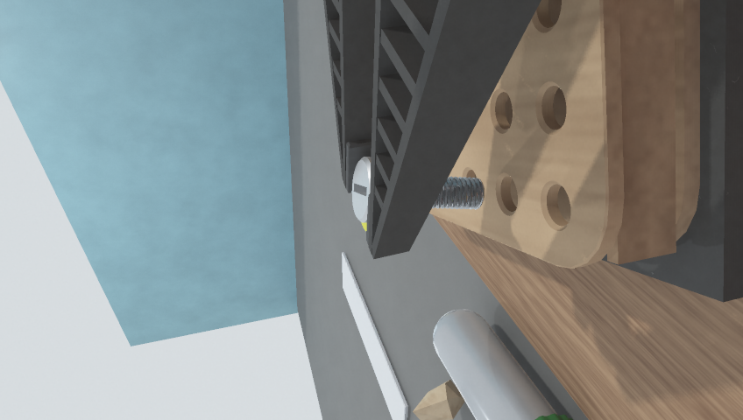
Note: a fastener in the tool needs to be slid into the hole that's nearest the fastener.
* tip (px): x=477, y=193
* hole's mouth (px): x=506, y=194
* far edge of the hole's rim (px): x=497, y=195
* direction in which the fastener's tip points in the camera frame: [0.95, 0.02, 0.31]
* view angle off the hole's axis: 62 deg
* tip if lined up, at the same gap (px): x=485, y=197
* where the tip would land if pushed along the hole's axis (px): x=497, y=190

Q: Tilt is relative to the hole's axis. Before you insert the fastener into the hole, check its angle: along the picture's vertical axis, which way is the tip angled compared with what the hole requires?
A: Down

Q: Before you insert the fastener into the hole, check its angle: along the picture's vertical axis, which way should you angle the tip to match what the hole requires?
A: Up

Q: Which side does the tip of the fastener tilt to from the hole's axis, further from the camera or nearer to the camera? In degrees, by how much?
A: further, 4 deg

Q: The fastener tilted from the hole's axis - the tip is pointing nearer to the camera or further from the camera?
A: further

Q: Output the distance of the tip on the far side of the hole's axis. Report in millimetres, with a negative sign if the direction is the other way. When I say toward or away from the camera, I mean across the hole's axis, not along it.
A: +3.9

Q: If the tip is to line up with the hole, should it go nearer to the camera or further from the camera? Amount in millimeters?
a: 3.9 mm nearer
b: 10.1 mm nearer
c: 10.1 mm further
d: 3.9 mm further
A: a
